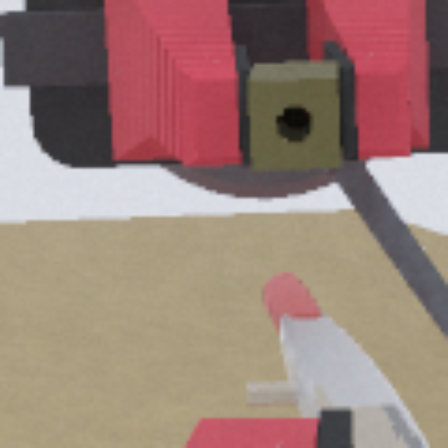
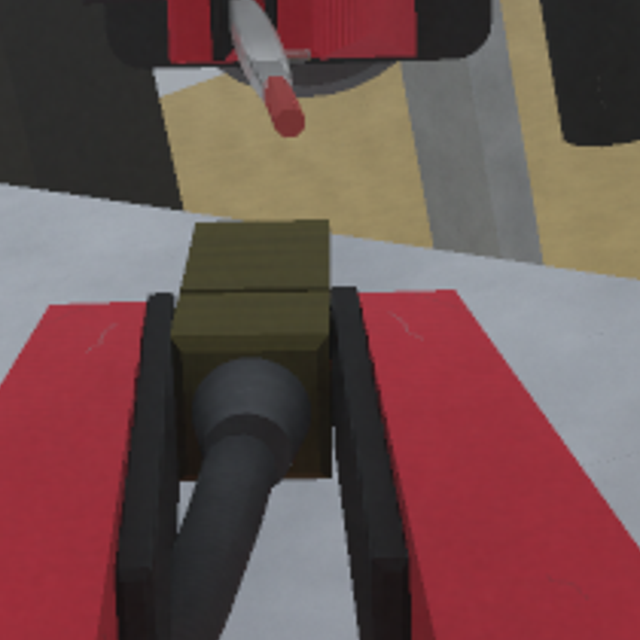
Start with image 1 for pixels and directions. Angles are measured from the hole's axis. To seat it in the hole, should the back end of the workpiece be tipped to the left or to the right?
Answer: left

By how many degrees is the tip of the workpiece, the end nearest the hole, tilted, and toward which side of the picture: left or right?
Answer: 7° to the left

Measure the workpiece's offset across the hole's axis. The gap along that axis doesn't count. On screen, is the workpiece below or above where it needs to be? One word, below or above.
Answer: below

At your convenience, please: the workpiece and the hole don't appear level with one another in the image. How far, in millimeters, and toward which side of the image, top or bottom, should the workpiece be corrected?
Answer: Toward the top, 6.2 mm
